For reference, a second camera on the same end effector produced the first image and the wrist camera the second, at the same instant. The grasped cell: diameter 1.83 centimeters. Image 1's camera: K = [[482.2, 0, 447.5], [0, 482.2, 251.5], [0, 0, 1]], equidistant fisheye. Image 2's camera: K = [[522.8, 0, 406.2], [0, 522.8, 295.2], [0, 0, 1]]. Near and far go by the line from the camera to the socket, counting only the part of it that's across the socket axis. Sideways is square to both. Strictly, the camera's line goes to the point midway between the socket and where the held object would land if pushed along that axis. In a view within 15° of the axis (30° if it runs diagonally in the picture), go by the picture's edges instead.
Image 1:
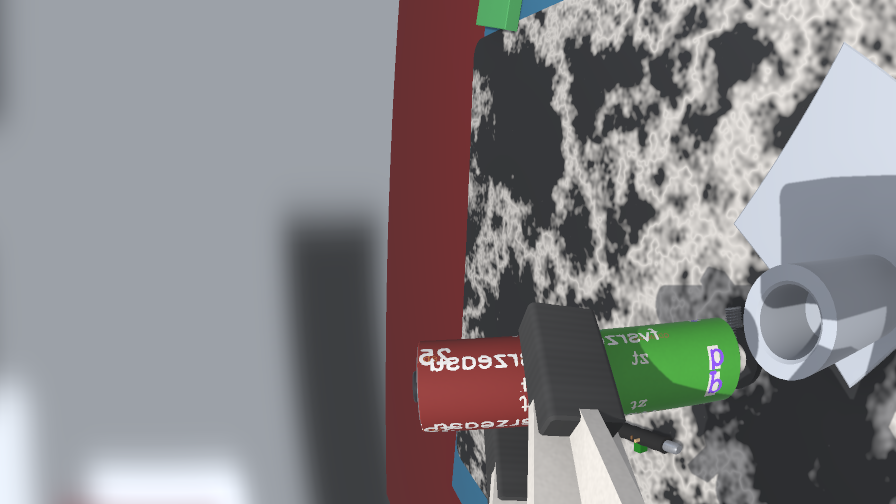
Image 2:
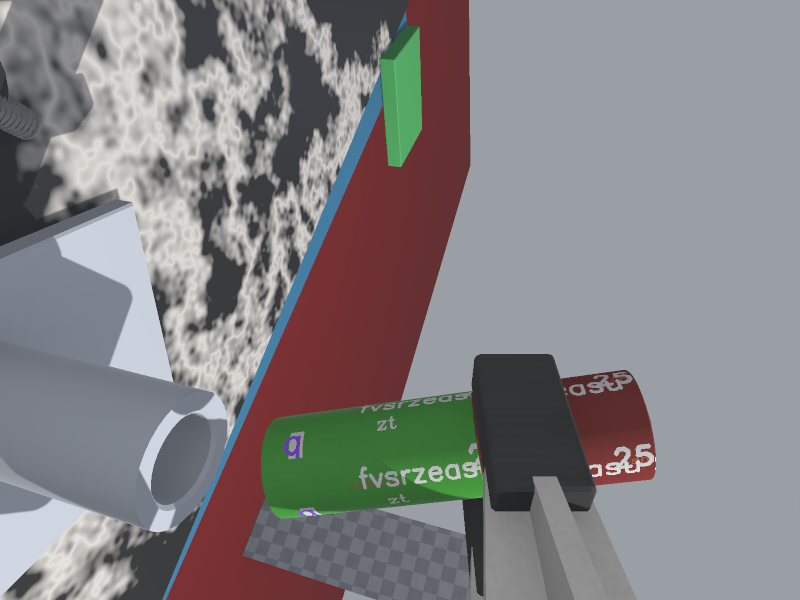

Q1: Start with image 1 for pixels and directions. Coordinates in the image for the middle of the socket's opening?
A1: (787, 322)
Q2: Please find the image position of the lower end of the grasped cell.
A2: (719, 358)
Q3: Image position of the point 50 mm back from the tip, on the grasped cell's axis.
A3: (496, 382)
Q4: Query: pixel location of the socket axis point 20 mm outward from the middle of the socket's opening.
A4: (743, 335)
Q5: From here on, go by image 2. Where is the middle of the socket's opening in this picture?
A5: (186, 459)
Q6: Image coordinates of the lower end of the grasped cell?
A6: (281, 466)
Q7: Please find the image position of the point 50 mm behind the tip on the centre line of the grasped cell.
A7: (549, 433)
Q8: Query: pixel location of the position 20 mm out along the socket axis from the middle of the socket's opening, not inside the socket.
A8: (273, 484)
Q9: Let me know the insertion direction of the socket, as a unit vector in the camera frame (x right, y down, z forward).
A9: [-0.96, -0.18, 0.23]
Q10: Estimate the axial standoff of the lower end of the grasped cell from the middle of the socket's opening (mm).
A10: 23 mm
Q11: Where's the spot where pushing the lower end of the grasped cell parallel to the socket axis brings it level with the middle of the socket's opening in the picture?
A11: (178, 437)
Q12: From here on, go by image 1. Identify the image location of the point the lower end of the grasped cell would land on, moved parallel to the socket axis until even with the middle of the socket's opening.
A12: (772, 342)
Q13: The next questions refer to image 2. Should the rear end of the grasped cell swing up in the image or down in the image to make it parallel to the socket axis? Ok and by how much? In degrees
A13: down, 20°
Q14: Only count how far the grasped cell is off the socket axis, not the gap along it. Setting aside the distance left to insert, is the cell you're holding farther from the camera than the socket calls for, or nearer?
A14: Nearer
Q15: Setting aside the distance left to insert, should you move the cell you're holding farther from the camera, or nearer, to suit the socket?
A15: Farther
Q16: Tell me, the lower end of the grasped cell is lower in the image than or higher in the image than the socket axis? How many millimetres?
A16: higher, 3 mm
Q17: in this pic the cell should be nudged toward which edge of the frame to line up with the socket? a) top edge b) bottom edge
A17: b
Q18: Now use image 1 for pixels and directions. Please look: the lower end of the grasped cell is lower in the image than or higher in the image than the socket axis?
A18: lower
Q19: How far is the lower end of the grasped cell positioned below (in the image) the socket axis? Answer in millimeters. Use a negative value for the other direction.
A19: 4
